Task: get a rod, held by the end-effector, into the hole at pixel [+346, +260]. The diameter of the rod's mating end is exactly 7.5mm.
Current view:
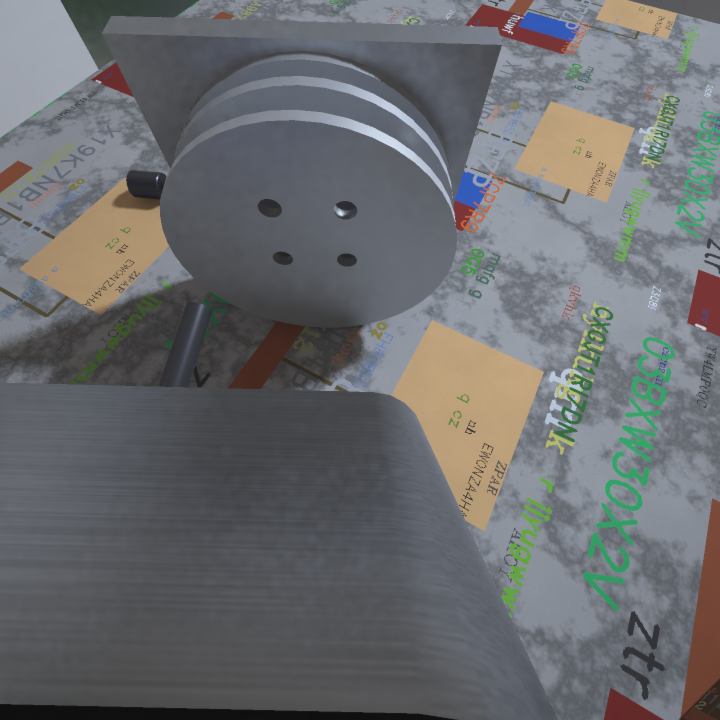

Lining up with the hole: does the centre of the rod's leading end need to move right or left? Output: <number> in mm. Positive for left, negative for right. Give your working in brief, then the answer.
Tip at (199, 307), hole at (346, 260)
Gap along the axis ≈ 35.3 mm
Pushed straight in, it lands at (220, 218)
Its miss has a component of 130.6 px left
Scale that way ≈ 2.85 px/mm
Offset = 130.6 / 2.85 = 45.8 mm
Answer: -45.8
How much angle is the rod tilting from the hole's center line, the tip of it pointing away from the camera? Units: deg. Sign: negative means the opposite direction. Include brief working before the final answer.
Tip at (199, 307)
20 mm back along its center line: (178, 371)
If it were straight, that would be at (184, 369)
The difference has a component of 5.4 px away from the camera
At about 1.45 px/mm, that's 5.4 / 1.45 = 3.7 mm
Its rear end leans asin(3.7 / 20) = 11° that way, so its tip points toward the camera
Answer: -11
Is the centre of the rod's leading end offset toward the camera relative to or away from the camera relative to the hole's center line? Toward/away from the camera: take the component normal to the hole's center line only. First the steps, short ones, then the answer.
Tip at (199, 307), hole at (346, 260)
Gap along the axis ≈ 35.3 mm
Pushed straight in, it lands at (220, 218)
Its miss has a component of 16.9 px toward the camera
Scale that way ≈ 1.89 px/mm
Offset = 16.9 / 1.89 = 8.9 mm
Answer: toward
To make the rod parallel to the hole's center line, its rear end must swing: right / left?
right
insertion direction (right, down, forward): [0.02, -0.91, 0.41]
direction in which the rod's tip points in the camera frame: [0.18, -0.95, 0.26]
